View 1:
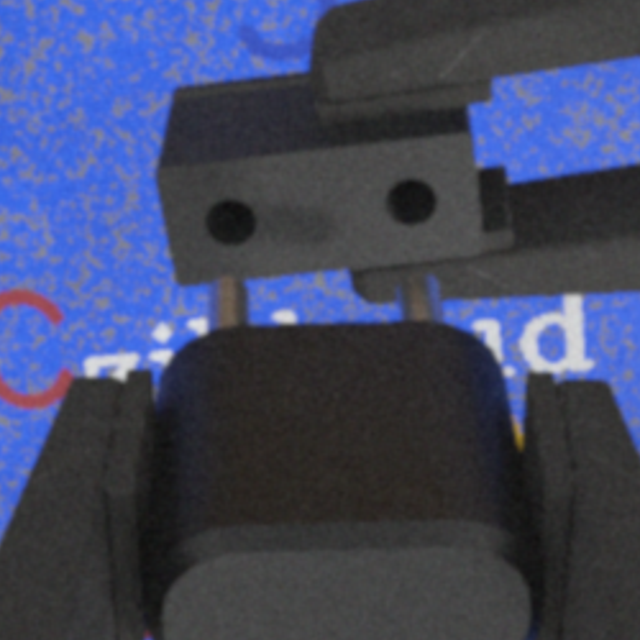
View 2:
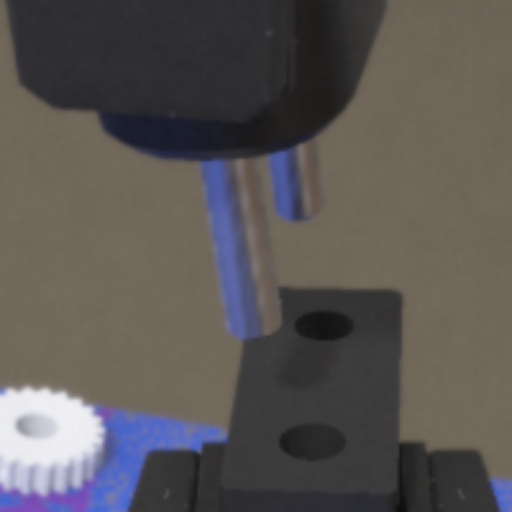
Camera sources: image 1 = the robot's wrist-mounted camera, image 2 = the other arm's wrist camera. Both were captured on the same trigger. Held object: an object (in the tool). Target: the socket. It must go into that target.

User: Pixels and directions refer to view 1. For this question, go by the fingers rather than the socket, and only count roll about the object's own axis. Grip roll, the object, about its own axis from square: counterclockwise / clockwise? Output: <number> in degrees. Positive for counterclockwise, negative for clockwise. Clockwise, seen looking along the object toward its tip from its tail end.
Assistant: -0.2
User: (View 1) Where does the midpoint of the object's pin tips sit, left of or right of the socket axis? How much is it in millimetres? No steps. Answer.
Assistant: 0.5 mm right
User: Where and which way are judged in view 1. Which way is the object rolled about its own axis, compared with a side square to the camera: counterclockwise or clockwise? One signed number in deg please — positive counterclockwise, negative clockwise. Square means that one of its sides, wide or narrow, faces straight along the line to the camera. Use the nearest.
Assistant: -3.4
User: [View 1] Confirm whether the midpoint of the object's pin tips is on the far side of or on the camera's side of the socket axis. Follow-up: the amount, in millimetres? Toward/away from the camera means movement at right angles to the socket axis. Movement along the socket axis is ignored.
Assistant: 3.2 mm to the far side
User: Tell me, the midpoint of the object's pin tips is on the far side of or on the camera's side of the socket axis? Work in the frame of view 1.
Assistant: far side
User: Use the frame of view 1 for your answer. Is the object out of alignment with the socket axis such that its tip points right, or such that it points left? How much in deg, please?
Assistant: 3.1 deg left
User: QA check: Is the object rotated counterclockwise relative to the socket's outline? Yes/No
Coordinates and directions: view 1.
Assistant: No
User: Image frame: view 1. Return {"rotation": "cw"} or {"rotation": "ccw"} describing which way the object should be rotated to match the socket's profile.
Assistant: {"rotation": "ccw"}
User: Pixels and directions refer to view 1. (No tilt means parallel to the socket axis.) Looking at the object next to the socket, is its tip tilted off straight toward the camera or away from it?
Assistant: Its tip is tilted off toward the camera.
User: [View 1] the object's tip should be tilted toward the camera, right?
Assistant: no
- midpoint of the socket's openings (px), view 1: [320, 212]
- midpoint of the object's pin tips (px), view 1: [323, 290]
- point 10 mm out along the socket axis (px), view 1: [319, 257]
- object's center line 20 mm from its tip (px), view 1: [332, 414]
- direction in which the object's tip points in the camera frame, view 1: [-0.04, -0.63, 0.77]
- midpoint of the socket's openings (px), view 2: [318, 380]
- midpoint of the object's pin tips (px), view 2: [279, 267]
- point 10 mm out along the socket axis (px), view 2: [318, 278]
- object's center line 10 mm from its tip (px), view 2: [263, 158]
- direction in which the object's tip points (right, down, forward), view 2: [0.11, 0.80, 0.59]
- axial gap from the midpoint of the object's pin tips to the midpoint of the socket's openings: 10.9 mm
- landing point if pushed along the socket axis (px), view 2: [281, 379]
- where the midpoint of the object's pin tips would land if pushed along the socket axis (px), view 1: [324, 240]
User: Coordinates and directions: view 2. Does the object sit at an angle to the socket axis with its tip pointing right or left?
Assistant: right
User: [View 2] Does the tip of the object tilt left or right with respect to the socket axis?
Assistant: right
